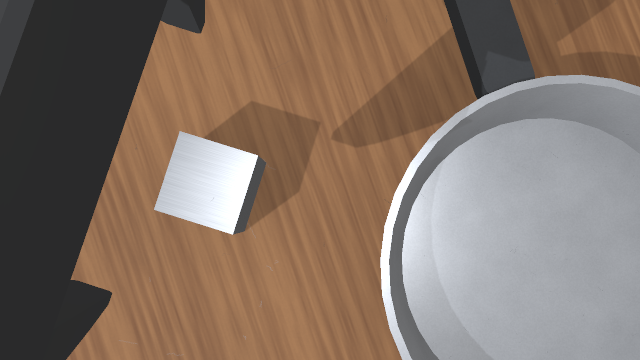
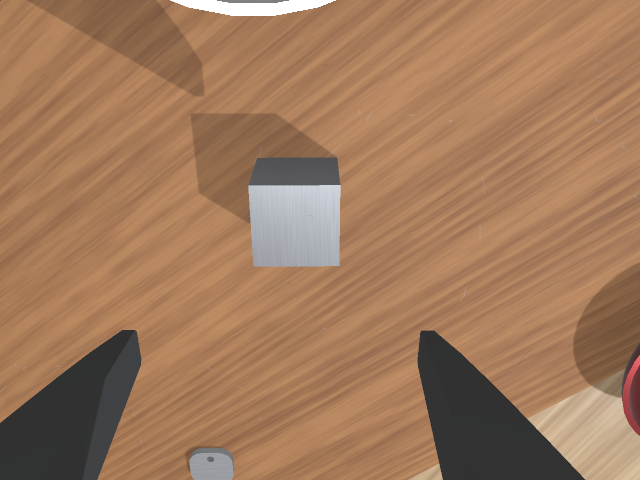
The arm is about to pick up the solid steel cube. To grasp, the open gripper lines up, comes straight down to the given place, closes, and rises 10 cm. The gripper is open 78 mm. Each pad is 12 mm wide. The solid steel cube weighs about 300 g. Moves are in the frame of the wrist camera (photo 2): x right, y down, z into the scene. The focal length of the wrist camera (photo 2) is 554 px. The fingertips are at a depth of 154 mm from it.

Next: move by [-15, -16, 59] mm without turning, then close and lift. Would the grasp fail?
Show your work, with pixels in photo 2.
Open fingertips: [149, 275] and [351, 276]
Their height above the table: 39 mm
Way in: clear.
Between the pads: nothing. They close 5 mm short of it.
Answer: Yes.
